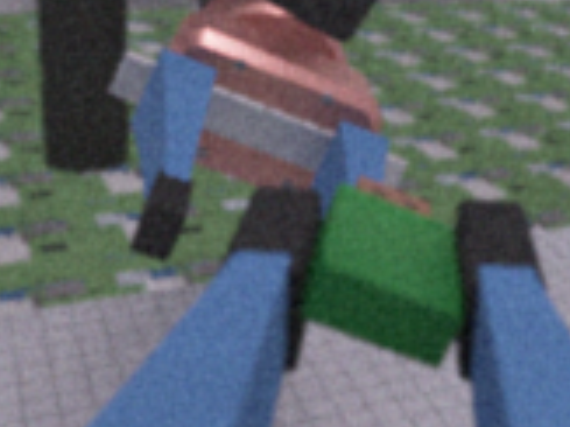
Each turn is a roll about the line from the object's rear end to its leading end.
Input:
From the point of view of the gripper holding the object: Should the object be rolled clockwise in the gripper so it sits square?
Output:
no
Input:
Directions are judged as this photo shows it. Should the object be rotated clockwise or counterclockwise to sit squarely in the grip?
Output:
counterclockwise
